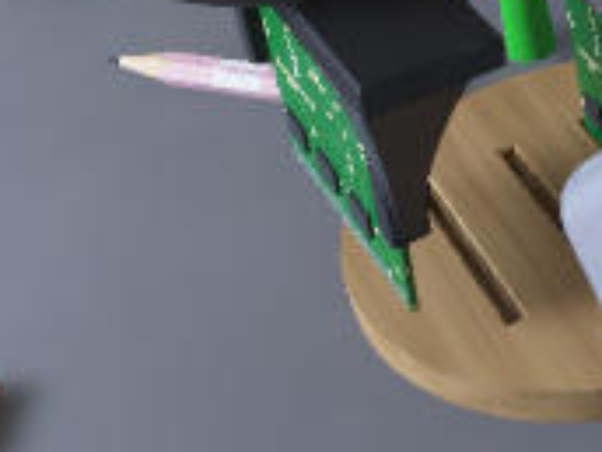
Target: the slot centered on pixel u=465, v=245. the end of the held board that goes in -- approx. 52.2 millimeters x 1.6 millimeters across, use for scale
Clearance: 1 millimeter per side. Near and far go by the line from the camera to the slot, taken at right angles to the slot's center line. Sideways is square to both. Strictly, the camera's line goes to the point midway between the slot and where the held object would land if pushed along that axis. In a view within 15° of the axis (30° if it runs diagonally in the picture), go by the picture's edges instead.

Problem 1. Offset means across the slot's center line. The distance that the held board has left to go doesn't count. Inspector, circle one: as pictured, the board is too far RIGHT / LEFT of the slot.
Left
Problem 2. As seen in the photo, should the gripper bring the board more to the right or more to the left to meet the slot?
It should bring it more to the right.
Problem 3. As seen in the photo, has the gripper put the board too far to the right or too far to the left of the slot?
It has put it too far to the left.
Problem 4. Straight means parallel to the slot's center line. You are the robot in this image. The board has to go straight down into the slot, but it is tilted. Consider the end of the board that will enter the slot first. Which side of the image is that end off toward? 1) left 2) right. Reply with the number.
1
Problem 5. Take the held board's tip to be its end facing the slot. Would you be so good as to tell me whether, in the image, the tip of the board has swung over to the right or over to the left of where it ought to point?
It has swung 4° over to the left.
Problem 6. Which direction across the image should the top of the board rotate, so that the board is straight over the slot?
Left
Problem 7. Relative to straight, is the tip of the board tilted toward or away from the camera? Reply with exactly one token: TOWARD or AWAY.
AWAY
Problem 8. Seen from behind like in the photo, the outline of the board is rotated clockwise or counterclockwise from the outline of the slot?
counterclockwise
